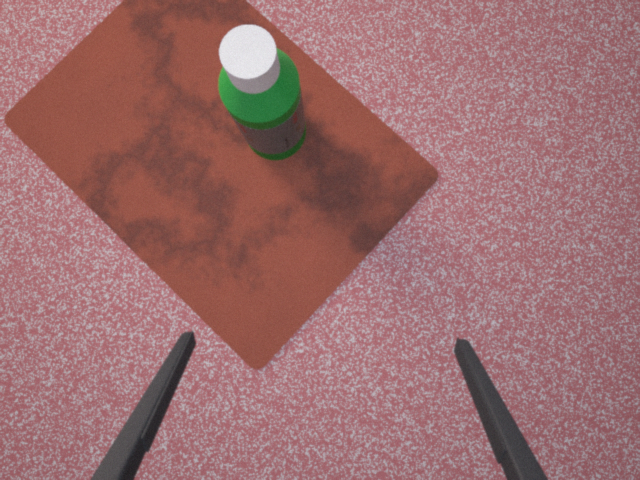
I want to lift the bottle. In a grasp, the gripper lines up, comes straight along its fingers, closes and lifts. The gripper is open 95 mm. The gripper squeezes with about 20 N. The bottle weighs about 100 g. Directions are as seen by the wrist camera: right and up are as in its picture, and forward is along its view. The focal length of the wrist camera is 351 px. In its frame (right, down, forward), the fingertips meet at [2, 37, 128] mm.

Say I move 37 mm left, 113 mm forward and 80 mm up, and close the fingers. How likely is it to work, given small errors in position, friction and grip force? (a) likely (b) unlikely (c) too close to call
b

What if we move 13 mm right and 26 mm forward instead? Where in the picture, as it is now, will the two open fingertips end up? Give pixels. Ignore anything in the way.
[244, 320] and [461, 326]

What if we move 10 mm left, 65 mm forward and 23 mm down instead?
[218, 346] and [390, 350]

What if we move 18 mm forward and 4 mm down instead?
[210, 335] and [438, 341]

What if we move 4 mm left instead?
[182, 337] and [442, 344]
